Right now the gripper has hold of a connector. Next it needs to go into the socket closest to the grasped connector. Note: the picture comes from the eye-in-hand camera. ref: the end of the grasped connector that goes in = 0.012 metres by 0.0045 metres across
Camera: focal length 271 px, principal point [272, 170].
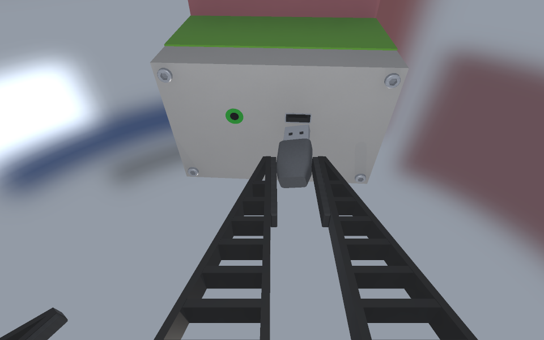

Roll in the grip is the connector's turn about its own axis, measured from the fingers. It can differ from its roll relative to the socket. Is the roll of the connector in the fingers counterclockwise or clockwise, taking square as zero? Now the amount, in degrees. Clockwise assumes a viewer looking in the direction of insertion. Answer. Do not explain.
Counterclockwise, 15°

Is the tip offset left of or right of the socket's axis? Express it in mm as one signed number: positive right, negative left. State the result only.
0

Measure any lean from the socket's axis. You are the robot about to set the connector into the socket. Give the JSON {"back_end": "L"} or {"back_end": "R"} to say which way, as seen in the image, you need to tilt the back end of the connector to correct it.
{"back_end": "R"}

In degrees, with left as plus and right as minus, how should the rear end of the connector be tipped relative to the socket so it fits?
-4°

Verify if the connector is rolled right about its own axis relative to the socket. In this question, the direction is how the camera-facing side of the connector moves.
No

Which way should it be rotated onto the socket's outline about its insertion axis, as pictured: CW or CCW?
CW

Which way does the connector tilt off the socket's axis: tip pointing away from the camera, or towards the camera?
Towards

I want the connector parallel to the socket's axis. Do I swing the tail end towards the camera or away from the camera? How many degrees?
Towards, 7°

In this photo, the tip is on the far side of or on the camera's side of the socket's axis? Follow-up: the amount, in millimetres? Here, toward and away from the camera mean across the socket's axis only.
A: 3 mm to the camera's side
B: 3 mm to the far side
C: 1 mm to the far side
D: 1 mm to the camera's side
B

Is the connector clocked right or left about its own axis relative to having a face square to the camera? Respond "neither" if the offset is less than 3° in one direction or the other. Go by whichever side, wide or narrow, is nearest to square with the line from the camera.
Left

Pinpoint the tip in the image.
[297, 128]

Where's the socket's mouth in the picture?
[298, 118]

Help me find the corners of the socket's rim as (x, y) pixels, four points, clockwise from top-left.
[286, 113], [310, 114], [309, 122], [285, 121]

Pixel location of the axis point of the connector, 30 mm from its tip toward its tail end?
[293, 176]

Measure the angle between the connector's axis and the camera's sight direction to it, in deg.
43°

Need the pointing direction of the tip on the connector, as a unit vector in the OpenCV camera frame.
[0.12, -0.78, 0.61]

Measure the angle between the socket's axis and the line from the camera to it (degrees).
34°

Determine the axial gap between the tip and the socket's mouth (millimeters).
5 mm

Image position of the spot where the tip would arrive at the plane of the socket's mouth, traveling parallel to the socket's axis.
[297, 122]

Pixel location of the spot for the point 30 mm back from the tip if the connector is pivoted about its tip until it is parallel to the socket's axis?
[298, 171]

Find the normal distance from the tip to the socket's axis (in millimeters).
3 mm

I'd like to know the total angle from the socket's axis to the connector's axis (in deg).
8°
